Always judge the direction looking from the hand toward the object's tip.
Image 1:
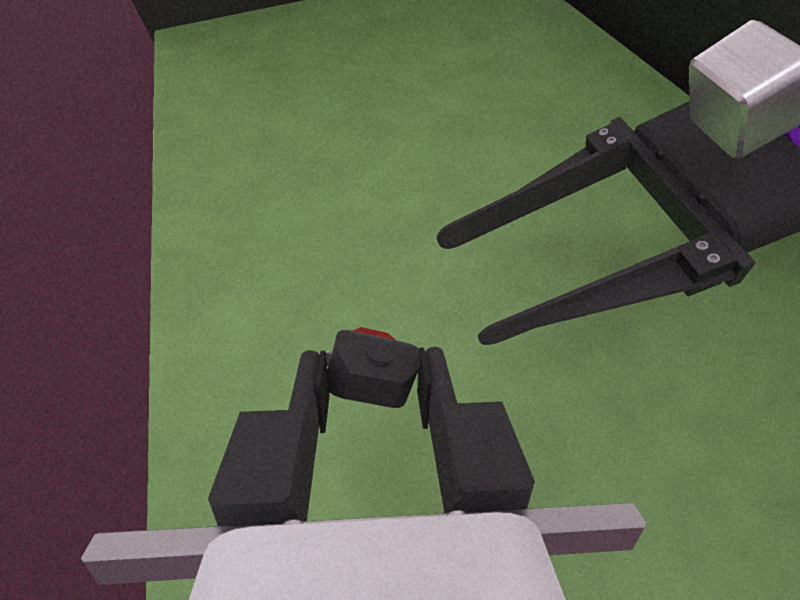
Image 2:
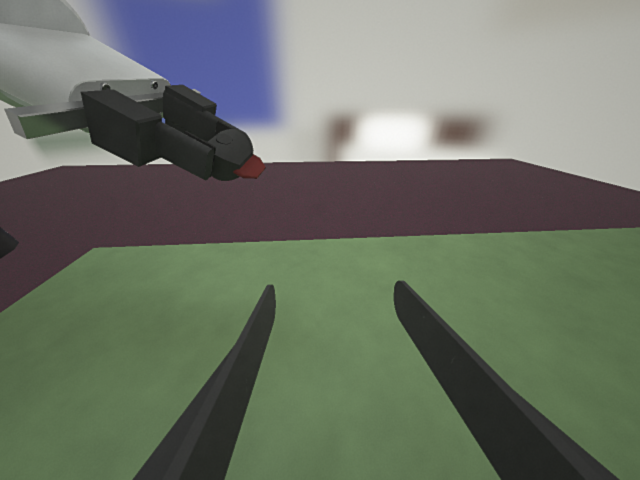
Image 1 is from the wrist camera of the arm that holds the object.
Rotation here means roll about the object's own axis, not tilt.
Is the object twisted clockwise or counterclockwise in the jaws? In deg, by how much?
15 degrees clockwise
